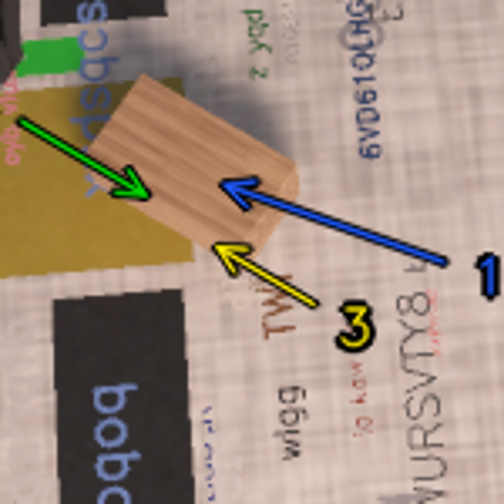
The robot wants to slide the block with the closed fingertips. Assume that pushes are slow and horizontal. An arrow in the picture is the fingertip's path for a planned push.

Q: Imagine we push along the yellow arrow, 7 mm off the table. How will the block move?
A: It slides, and turns clockwise by about 10° (seen from above).
